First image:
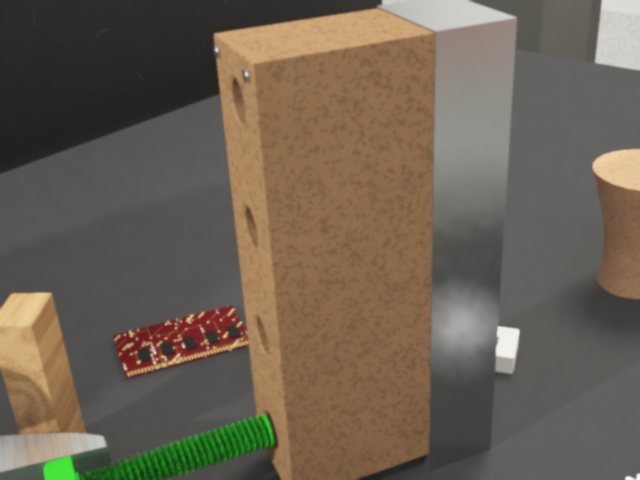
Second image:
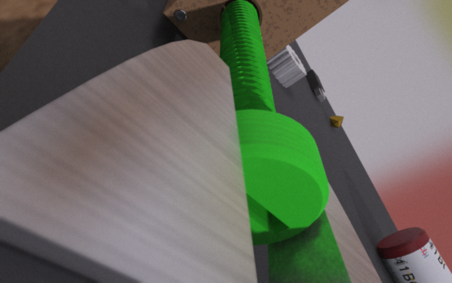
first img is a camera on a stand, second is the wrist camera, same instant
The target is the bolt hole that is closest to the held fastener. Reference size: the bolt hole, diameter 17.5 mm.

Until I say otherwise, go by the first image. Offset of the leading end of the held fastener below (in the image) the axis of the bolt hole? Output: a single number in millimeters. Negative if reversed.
-0.4
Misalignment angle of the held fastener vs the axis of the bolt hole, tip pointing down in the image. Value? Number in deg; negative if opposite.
0
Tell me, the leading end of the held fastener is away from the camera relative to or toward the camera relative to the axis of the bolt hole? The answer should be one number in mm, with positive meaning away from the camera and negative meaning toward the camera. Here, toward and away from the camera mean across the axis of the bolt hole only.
0.1
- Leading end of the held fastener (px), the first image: [268, 429]
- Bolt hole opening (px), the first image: [271, 429]
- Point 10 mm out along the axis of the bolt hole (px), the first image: [250, 436]
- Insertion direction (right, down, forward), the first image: [0.92, -0.23, 0.32]
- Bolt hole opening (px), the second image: [239, 18]
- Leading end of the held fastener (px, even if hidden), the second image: [239, 18]
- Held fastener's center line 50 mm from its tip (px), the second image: [243, 78]
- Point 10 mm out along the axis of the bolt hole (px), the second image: [240, 27]
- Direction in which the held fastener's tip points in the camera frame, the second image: [0.01, -0.65, 0.76]
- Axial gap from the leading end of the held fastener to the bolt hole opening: 1.1 mm
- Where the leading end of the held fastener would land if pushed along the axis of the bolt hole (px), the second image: [239, 17]
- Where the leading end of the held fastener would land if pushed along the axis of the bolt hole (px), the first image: [270, 429]
